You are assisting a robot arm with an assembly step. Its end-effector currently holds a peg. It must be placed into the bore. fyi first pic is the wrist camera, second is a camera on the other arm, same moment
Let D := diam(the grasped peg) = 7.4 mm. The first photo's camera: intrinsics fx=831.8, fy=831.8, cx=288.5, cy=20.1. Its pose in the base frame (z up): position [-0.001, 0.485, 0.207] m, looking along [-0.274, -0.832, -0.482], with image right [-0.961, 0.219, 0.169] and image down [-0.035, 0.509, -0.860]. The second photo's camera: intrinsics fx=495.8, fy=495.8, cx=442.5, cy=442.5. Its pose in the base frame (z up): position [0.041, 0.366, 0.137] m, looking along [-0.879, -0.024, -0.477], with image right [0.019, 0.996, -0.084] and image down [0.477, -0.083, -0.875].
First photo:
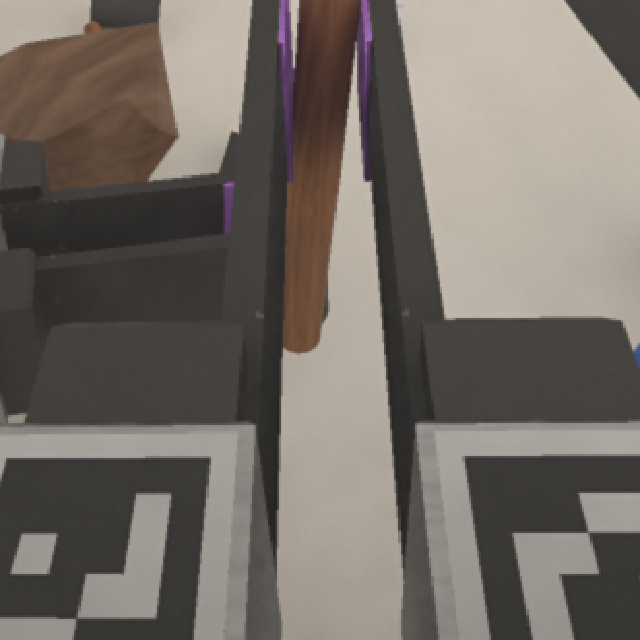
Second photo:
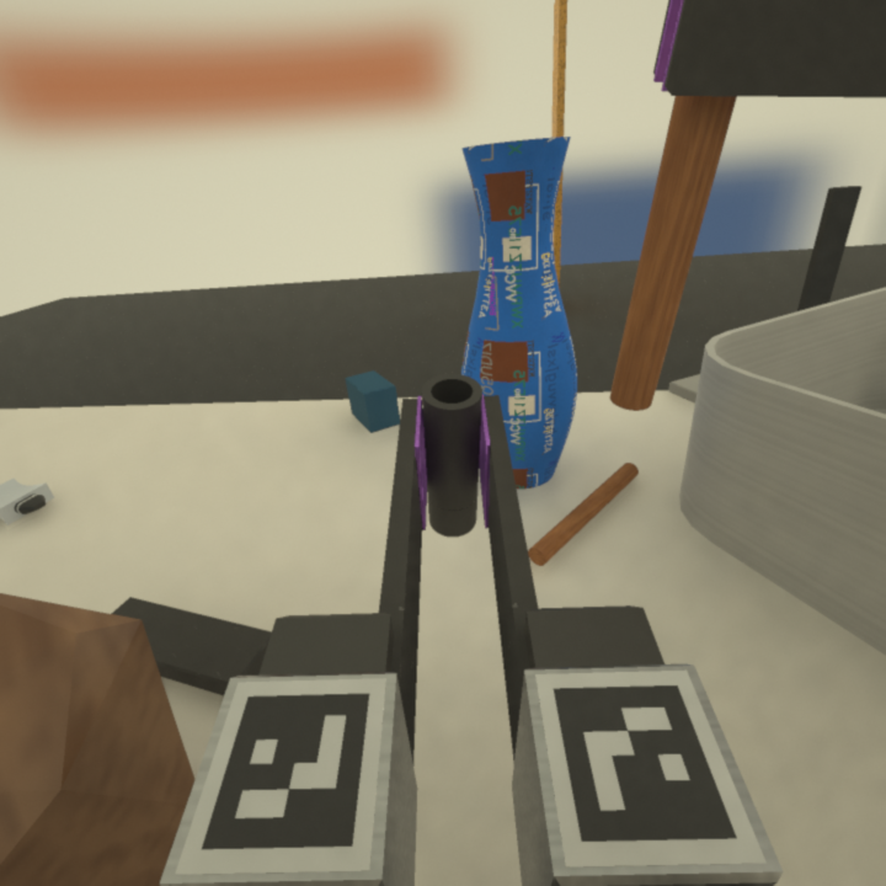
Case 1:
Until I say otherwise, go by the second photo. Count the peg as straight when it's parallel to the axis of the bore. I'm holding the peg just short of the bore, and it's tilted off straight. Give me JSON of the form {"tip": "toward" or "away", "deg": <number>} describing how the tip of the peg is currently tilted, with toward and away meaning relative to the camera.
{"tip": "toward", "deg": 6}
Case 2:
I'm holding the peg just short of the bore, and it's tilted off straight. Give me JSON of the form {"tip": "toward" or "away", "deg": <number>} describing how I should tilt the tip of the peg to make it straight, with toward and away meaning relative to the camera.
{"tip": "away", "deg": 6}
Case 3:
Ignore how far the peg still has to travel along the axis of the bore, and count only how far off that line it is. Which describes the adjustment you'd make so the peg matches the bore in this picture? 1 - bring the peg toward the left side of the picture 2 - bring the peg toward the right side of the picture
1
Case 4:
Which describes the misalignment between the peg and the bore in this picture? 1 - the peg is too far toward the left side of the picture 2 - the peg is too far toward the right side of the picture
2
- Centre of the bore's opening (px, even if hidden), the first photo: [295, 188]
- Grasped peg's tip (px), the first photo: [298, 333]
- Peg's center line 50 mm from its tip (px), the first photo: [320, 99]
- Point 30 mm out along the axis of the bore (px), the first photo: [288, 70]
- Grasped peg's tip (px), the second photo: [630, 400]
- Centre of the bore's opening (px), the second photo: [451, 390]
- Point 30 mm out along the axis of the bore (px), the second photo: [451, 232]
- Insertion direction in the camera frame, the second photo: [0.02, 0.74, 0.67]
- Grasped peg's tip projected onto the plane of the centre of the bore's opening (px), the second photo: [628, 406]
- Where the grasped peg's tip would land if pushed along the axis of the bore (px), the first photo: [298, 339]
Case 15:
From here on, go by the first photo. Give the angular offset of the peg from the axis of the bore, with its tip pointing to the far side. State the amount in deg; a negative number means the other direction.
-1
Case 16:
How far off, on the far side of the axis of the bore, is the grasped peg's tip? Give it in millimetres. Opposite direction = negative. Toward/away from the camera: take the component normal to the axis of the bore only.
-33.1
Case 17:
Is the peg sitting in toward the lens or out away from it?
in
